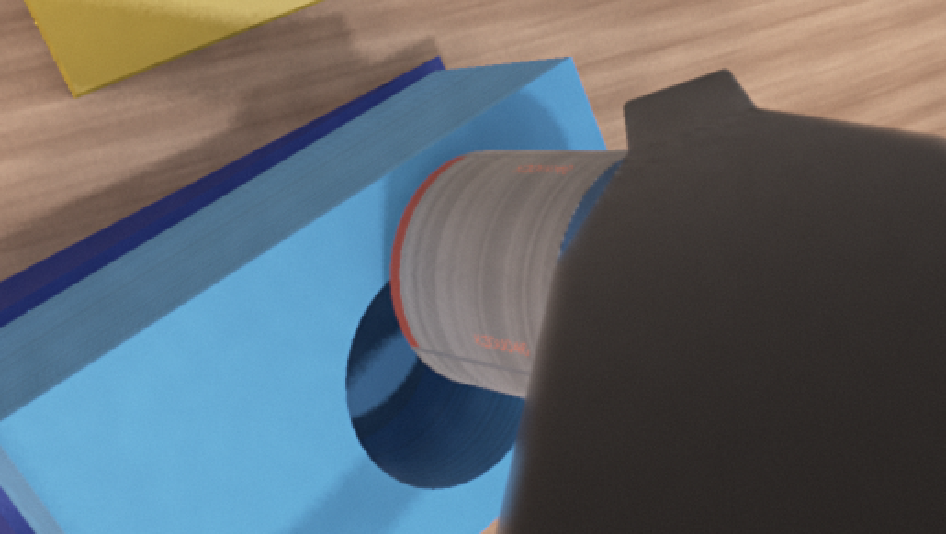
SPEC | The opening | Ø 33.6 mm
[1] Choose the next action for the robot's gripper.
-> Tilt the held battery's back end 2° toward the viewer, pivoting on its leading end. Shift the held battery 15 mm toward the bottom of the picture and 2 mm toward the viewer. Then slide it straight in.
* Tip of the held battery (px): [486, 268]
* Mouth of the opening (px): [452, 370]
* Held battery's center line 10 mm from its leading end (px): [533, 273]
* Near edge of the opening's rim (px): [348, 355]
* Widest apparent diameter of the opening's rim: 240 px
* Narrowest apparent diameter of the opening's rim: 194 px
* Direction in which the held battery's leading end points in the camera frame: [-0.68, -0.09, 0.72]
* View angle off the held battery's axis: 39°
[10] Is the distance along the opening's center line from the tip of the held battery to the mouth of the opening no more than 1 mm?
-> Yes
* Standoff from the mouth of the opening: 1 mm
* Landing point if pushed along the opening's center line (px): [483, 267]
